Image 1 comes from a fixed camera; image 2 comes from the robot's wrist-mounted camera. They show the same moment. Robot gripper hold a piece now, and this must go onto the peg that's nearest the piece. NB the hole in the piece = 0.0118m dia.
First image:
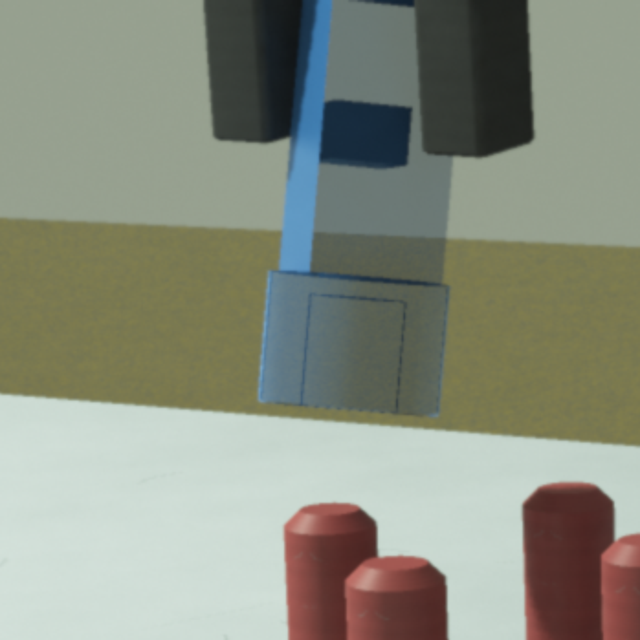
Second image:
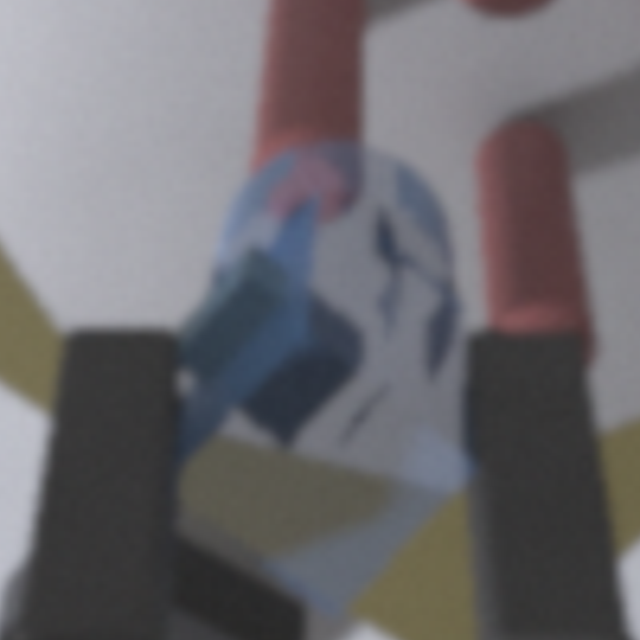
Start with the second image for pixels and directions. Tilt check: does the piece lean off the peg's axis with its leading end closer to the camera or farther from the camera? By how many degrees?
Farther, 12 degrees
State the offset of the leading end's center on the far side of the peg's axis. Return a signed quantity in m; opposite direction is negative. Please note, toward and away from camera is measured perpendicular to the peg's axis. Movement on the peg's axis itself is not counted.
-0.0005
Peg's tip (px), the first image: x=329, y=508
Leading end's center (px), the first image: x=348, y=409
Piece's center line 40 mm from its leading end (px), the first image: x=376, y=81
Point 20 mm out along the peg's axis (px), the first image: x=323, y=348
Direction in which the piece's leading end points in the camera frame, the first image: [-0.08, 1.00, 0.03]
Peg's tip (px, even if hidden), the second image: x=306, y=188
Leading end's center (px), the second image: x=336, y=251
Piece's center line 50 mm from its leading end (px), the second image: x=320, y=477
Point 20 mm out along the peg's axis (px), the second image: x=299, y=295
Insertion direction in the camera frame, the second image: [0.03, -0.50, 0.87]
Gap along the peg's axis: 0.0126 m
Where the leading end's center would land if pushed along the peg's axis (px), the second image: x=338, y=186
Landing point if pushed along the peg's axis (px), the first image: x=352, y=510
